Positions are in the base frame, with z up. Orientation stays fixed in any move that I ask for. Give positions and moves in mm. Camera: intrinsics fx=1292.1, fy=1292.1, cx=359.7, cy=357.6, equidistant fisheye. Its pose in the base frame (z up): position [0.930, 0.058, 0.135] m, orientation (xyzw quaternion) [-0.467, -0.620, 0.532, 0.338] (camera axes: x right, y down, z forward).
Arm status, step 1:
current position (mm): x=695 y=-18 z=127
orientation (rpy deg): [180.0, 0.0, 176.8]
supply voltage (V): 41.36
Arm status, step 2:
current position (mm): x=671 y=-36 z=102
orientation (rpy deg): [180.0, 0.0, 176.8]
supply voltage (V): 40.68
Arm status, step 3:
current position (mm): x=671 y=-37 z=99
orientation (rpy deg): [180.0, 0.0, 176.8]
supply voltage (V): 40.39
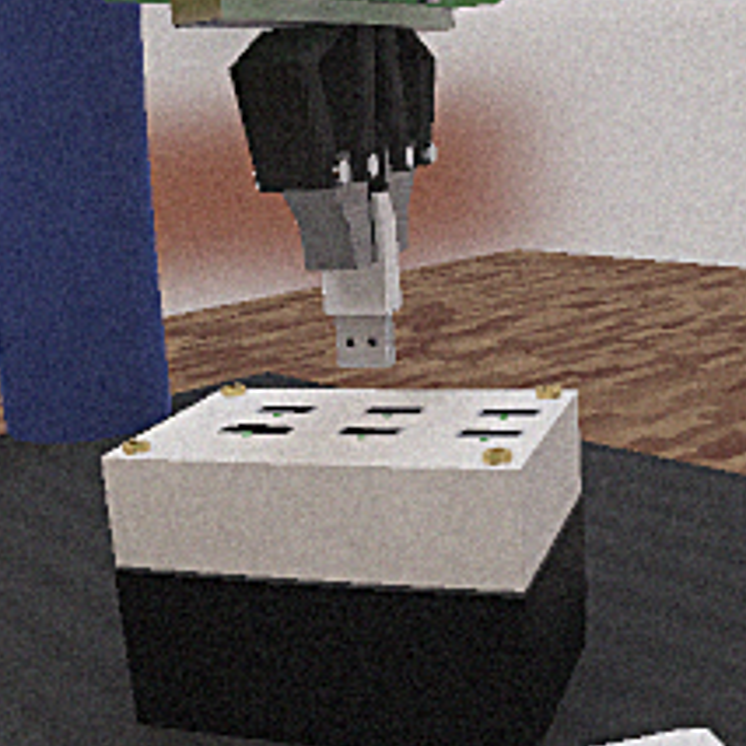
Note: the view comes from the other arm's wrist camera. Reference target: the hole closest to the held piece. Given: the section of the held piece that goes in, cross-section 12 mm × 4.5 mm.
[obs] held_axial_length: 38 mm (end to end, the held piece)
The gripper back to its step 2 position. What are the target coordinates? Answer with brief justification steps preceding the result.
Now at x=671 y=-37 z=99
Move by x=0 y=1 z=3
x: 671 + 0 = 671
y: -37 + 1 = -36
z: 99 + 3 = 102
Answer: x=671 y=-36 z=102
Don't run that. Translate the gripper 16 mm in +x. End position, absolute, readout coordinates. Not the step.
x=687 y=-37 z=99
